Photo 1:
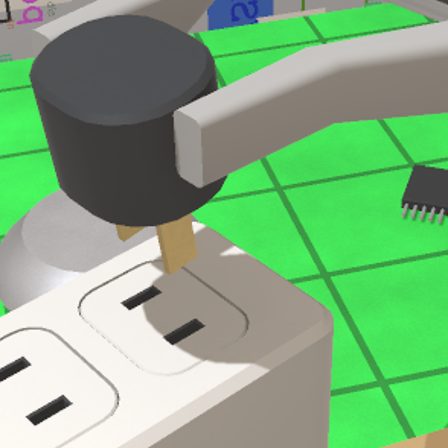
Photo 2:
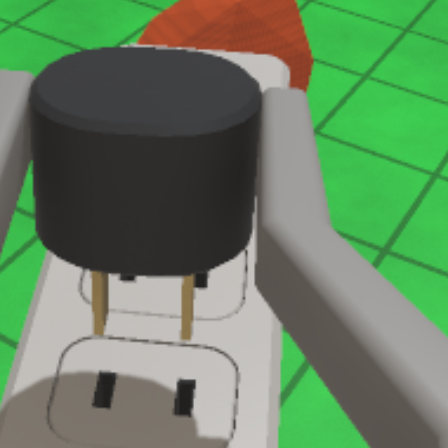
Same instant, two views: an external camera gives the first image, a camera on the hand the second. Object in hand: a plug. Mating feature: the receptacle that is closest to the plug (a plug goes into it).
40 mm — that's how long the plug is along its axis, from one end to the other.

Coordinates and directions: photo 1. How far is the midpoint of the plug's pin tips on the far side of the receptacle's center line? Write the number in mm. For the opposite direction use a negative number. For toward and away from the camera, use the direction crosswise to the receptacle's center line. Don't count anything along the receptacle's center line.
0.0

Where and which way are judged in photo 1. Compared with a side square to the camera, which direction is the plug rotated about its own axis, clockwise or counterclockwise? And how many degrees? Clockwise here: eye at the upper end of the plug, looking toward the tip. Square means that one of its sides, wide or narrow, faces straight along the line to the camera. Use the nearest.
33° counterclockwise

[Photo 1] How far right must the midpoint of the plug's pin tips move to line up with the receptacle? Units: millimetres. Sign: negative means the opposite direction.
-0.1

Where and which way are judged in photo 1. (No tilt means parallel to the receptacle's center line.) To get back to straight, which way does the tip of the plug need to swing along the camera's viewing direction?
Toward the camera

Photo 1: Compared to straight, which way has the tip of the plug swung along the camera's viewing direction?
Away from the camera
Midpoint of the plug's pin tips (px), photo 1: (157, 248)
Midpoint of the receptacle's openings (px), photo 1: (162, 314)
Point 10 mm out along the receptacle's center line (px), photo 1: (159, 272)
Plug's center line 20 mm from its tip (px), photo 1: (139, 160)
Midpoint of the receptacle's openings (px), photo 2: (144, 393)
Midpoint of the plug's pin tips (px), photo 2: (144, 326)
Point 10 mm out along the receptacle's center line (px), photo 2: (144, 351)
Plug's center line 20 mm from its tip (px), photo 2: (144, 212)
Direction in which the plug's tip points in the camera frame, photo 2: [-0.05, 0.91, 0.42]
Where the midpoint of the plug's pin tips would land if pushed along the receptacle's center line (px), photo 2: (144, 394)
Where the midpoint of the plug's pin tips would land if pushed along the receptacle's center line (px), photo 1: (162, 314)

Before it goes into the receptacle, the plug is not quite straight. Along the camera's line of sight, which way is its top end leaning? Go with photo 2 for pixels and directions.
Away from the camera

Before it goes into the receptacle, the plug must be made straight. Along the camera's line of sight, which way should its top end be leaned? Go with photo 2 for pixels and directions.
Toward the camera

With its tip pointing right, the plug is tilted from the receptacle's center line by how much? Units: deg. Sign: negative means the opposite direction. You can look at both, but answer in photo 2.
0
